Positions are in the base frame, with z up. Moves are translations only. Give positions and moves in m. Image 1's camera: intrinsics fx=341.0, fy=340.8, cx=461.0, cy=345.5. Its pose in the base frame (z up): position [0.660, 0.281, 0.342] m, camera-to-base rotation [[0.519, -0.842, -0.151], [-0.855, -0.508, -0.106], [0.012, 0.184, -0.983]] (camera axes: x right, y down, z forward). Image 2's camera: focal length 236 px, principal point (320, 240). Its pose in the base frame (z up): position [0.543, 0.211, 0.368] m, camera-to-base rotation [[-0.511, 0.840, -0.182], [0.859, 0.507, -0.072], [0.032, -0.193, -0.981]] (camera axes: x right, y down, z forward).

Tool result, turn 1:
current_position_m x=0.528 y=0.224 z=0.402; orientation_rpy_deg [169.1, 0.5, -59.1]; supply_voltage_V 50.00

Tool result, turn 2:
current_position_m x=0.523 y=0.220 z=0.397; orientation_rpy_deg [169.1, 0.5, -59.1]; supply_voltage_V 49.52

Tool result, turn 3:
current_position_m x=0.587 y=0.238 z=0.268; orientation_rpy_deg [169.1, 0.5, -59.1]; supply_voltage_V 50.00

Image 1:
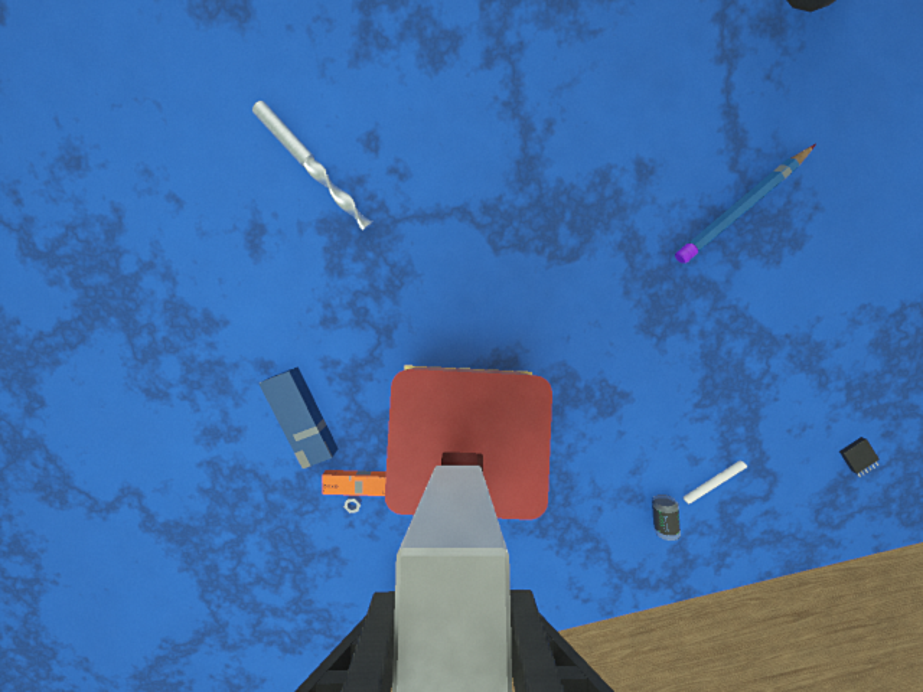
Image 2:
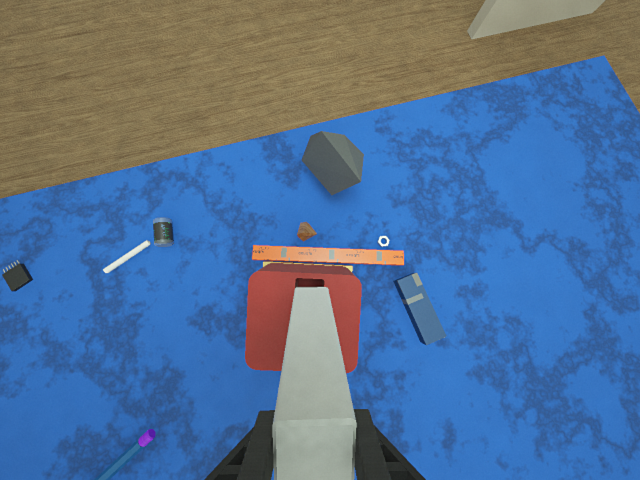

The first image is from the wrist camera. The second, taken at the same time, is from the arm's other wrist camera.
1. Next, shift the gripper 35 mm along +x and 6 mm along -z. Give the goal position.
x=0.622 y=0.238 z=0.262
